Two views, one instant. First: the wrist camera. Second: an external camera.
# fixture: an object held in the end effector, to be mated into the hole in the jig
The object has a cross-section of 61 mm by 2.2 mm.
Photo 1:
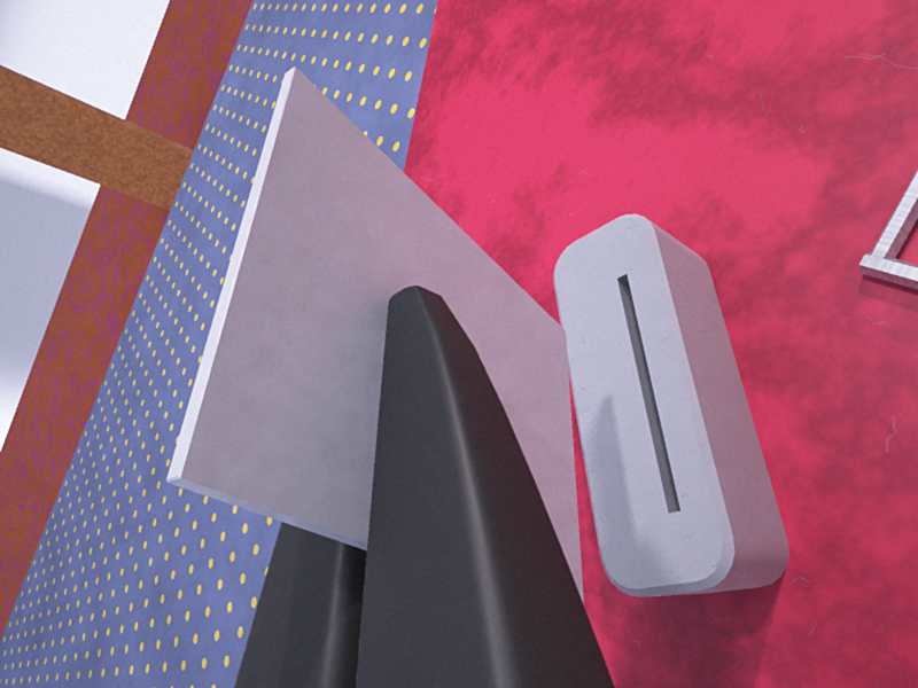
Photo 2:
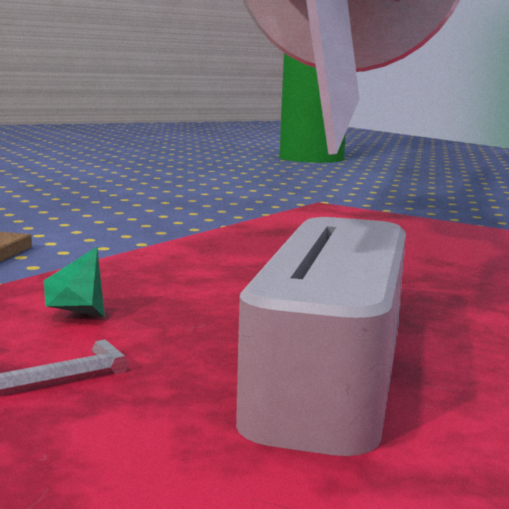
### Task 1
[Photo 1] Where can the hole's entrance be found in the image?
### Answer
[646, 384]

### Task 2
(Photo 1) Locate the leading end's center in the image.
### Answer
[569, 458]

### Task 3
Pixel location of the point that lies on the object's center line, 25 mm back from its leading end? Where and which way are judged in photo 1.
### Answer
[502, 411]

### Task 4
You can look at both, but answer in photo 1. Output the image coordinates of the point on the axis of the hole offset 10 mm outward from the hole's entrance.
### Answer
[624, 376]

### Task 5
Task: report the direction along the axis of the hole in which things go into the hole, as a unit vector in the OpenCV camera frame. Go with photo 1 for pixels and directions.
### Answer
[0.71, 0.23, 0.67]

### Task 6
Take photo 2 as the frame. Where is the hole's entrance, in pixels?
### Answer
[316, 249]

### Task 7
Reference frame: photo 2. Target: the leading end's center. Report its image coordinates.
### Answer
[346, 123]

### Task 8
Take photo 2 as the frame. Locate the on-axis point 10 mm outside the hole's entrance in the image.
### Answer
[318, 213]

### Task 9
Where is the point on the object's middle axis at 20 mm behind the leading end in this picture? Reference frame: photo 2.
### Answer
[336, 53]

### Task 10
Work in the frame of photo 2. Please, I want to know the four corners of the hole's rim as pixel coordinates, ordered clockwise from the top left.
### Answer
[326, 226], [336, 227], [302, 279], [289, 278]

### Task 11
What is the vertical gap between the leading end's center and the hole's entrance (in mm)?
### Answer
32.5

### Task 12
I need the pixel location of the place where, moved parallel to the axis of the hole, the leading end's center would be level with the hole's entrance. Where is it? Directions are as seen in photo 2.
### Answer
[339, 233]

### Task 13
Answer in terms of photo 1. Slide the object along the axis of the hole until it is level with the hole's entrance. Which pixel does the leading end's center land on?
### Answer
[651, 474]

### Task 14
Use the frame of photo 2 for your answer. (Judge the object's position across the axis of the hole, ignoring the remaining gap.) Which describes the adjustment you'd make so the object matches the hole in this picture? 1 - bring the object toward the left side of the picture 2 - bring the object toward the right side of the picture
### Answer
1

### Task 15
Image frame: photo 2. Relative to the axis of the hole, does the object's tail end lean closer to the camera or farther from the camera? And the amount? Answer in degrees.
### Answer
10° closer

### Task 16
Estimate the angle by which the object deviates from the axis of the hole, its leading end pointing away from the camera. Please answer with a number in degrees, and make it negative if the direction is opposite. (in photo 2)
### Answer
+10

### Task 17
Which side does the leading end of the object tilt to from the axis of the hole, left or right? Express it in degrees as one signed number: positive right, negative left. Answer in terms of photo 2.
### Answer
+11

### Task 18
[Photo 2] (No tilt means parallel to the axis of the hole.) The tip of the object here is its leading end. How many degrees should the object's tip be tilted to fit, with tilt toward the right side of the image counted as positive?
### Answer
-11°

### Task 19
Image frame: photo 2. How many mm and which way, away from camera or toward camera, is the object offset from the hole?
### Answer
20.9 mm away from the camera.

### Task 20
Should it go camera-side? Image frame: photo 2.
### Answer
Yes.

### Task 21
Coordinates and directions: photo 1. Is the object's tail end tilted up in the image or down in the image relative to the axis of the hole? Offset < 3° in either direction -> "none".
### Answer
up

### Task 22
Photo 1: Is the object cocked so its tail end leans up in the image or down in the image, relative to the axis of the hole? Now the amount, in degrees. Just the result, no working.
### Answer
14° up
